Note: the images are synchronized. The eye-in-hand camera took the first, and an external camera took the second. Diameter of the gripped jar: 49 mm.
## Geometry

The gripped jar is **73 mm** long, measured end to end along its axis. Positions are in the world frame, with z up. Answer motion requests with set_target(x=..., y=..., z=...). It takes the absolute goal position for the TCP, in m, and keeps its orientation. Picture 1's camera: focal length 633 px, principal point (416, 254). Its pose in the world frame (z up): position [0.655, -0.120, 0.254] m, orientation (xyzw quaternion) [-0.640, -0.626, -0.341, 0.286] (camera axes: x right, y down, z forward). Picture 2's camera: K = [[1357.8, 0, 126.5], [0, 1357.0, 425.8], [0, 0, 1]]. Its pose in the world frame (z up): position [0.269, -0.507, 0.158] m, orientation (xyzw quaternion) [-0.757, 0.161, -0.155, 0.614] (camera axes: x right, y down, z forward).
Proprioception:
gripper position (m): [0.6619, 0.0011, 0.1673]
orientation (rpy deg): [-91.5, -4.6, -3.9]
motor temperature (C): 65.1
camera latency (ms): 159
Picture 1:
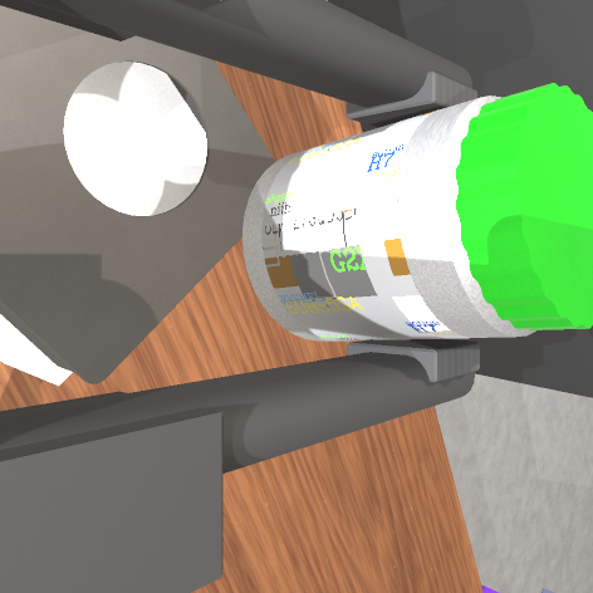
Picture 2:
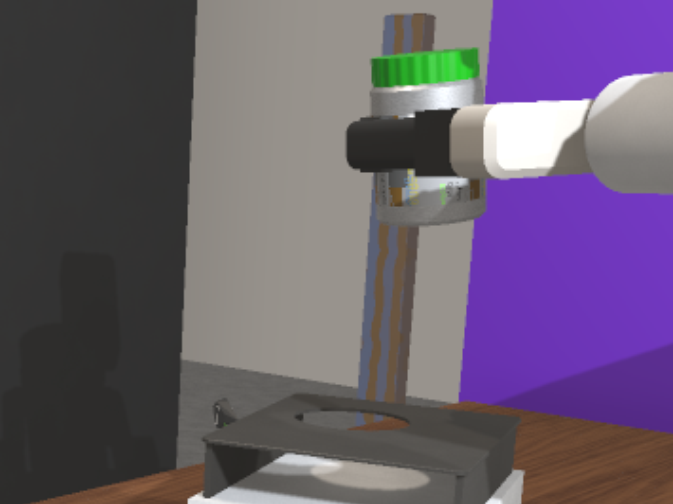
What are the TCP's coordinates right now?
[0.6619, 0.0011, 0.1673]

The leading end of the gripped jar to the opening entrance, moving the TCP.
set_target(x=0.6295, y=0.0063, z=0.0746)

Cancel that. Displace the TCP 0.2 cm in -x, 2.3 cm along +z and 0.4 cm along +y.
set_target(x=0.6599, y=0.0051, z=0.1903)
